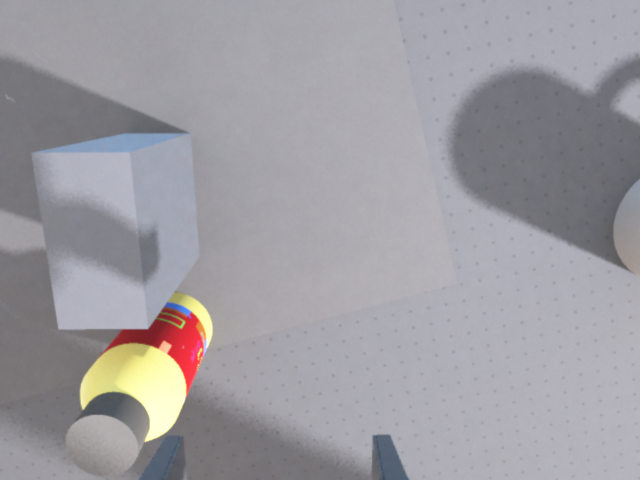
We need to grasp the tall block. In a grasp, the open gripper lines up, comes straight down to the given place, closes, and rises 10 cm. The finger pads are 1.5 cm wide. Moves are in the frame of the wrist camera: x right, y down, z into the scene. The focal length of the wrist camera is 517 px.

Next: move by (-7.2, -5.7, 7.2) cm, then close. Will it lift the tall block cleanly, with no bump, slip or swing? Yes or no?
Yes

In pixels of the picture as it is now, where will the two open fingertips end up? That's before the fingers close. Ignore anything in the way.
(54, 245) and (177, 245)

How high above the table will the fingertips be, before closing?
7.5 cm
